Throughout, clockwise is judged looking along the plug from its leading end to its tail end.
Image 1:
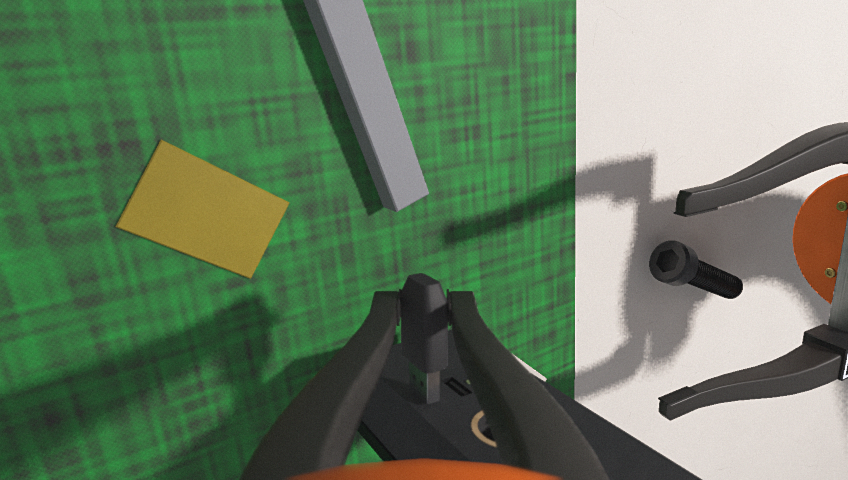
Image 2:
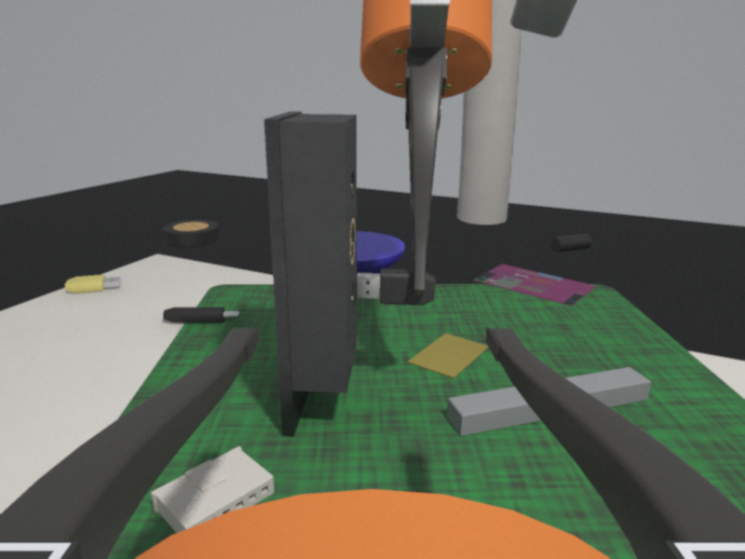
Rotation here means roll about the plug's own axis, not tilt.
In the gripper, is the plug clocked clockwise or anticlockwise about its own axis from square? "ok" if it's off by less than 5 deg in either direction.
Clockwise
